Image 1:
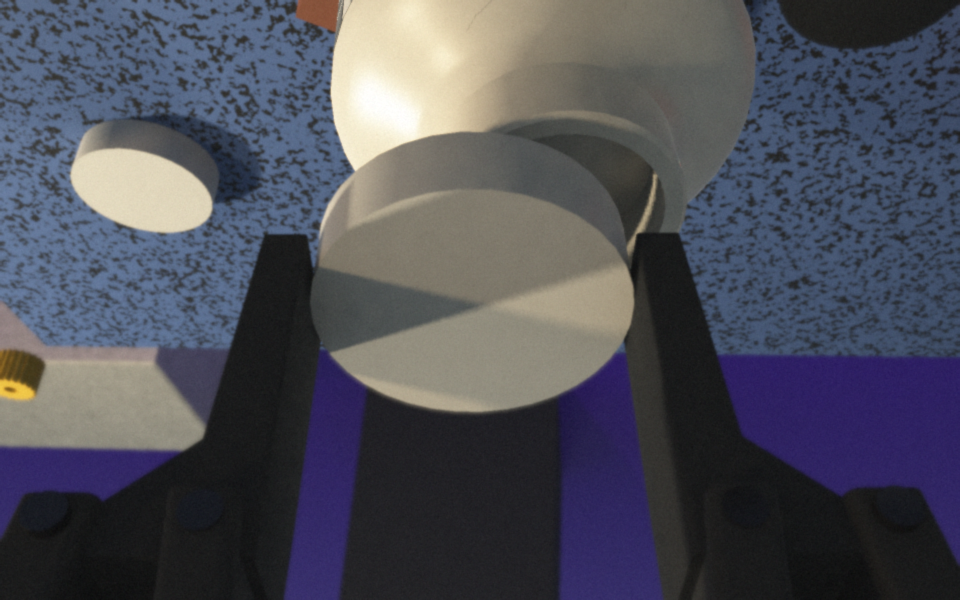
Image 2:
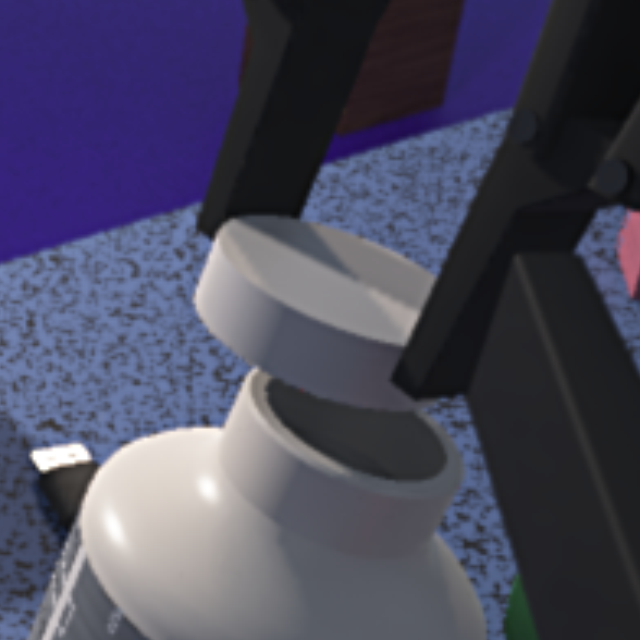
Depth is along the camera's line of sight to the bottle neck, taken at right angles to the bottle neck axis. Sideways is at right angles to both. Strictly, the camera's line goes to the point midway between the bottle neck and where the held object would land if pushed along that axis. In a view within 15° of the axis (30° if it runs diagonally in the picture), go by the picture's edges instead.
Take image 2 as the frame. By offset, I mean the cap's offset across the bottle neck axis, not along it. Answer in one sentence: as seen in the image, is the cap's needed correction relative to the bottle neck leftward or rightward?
Its needed correction is rightward.
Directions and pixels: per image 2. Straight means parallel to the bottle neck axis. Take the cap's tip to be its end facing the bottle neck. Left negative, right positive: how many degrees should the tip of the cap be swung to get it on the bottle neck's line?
-1.7°
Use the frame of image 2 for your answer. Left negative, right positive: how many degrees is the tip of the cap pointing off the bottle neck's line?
1.7°
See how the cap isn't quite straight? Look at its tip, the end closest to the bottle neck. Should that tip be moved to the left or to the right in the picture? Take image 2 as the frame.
Left
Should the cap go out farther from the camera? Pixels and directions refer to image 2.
No
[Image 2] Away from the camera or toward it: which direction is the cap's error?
Away from the camera.
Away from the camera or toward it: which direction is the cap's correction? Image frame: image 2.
Toward the camera.
